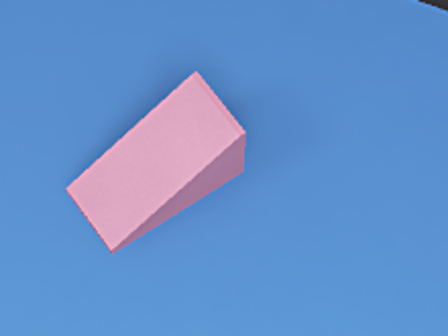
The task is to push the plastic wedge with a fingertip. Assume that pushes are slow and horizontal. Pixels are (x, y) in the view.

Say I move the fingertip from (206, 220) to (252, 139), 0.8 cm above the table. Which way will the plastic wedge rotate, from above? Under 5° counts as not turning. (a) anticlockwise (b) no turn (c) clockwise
a
